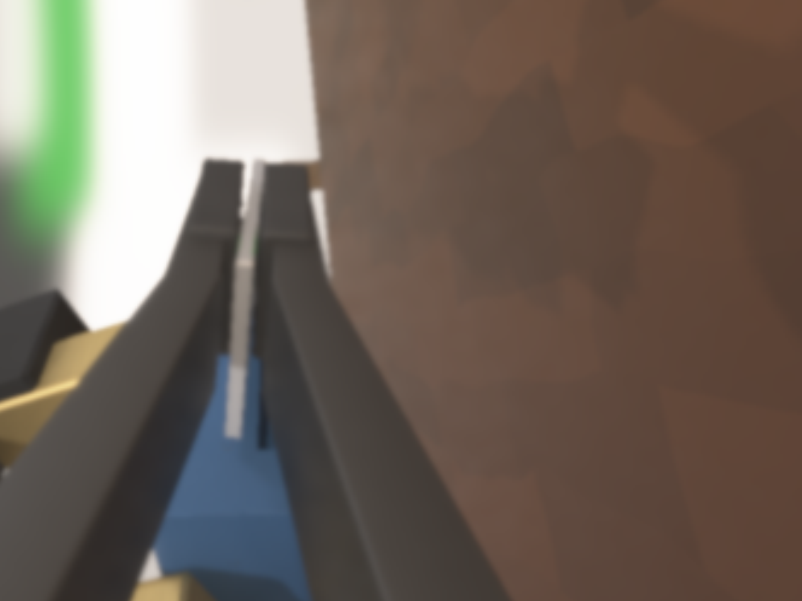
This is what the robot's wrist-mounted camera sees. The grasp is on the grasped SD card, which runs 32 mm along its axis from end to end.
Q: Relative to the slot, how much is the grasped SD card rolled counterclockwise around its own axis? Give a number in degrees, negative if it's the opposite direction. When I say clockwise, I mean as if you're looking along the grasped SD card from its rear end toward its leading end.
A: -2

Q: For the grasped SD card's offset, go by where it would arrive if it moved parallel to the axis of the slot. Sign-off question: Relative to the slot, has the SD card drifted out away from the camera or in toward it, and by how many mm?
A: Out away from the camera, 1 mm

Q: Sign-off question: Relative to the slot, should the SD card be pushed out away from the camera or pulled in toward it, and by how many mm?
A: In toward the camera, 1 mm

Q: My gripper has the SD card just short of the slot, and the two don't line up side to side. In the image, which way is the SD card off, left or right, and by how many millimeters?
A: Left, 4 mm

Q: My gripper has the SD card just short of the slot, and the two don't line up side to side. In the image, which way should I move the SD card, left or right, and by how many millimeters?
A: Right, 4 mm

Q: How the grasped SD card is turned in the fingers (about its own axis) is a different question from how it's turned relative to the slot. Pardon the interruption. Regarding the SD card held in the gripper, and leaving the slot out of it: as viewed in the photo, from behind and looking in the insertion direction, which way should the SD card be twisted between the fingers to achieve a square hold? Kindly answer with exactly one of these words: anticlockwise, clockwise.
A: anticlockwise

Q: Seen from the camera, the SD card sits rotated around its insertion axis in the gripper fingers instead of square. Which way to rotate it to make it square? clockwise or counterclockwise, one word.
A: counterclockwise

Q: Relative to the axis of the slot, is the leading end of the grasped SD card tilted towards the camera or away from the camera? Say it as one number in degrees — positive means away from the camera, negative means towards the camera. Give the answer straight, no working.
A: -1

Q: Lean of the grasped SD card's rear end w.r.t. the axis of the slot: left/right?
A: Right
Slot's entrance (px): (267, 372)
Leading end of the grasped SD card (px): (241, 366)
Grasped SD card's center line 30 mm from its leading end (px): (252, 215)
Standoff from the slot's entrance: 1 mm
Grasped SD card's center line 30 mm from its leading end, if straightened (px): (216, 221)
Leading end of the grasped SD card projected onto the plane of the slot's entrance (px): (242, 372)
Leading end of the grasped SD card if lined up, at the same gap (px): (266, 366)
